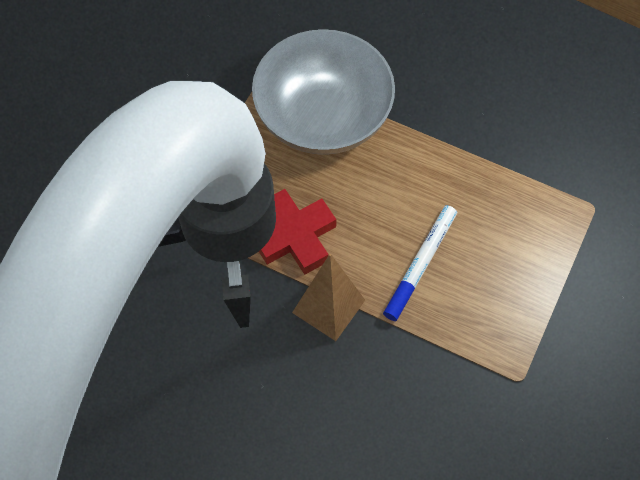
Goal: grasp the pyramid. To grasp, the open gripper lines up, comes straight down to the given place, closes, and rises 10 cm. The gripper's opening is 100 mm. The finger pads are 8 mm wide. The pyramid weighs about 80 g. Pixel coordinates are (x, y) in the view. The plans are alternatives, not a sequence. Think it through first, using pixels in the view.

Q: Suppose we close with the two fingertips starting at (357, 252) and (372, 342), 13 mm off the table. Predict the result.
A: Way in: the body of the gripper hits the pyramid at (328, 255).
Answer: The body of the gripper hits the pyramid on the way in.

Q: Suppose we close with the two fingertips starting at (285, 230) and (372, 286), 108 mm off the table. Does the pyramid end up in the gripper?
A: Way in: clear.
The fingers overlap it by 22 mm from their tips.
Width at the pads: 10 mm
Once gripped, the pads press on it about 10° from head-on.
Weight: about 80 g
Center of mass: (329, 294), 3 mm horizontally from the middle of where it's gripped
The pads can hold that.
Answer: Yes.

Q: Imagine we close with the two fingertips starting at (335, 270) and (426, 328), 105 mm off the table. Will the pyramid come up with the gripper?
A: Way in: a finger hits the pyramid at (330, 262).
Answer: No

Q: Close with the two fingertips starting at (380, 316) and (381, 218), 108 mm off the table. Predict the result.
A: Way in: clear.
Between the pads: nothing. They close 36 mm to the side of it.
Answer: The fingers miss it, and close on air.

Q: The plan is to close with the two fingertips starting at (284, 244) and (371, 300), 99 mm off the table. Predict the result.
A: Way in: clear.
The fingers overlap it by 31 mm from their tips.
Width at the pads: 13 mm
Once gripped, the pads press on it about 10° from head-on.
Weight: about 80 g
Center of mass: (329, 294), 3 mm horizontally from the middle of where it's gripped
The pads can hold that.
Answer: It's held firmly, and lifts cleanly.

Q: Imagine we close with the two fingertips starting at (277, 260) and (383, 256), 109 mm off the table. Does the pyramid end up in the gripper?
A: Way in: clear.
The fingers overlap it by 17 mm from their tips.
They meet a corner or a slope.
That's too steep for friction to hold.
Answer: No
